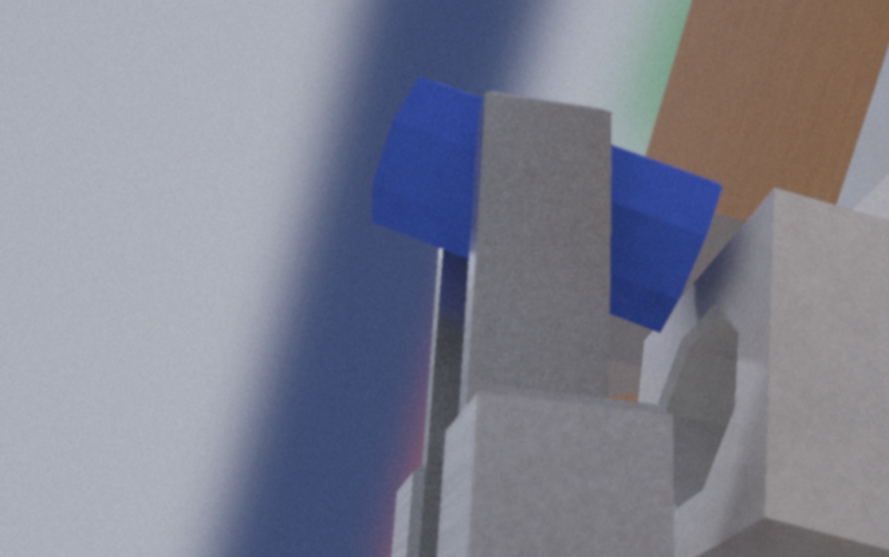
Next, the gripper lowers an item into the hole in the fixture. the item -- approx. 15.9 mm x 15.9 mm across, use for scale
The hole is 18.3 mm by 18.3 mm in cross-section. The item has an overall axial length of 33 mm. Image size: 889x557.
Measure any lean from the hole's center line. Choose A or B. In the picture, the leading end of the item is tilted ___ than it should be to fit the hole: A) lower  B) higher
A
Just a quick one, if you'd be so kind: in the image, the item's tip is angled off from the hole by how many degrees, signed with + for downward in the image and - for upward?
+6°
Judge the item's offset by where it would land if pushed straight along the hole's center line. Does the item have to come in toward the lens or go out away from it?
in
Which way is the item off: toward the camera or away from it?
Away from the camera, 5 mm.
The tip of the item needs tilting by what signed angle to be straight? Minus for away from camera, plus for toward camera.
-12°
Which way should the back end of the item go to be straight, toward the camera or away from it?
Toward the camera, by 12°.
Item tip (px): (689, 257)
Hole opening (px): (690, 408)
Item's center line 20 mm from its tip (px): (510, 190)
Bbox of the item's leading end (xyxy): [659, 183, 722, 331]
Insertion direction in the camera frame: [0.96, 0.26, 0.05]
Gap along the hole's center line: 3 mm
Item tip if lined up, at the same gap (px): (664, 401)
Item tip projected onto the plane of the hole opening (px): (715, 264)
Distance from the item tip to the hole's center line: 16 mm
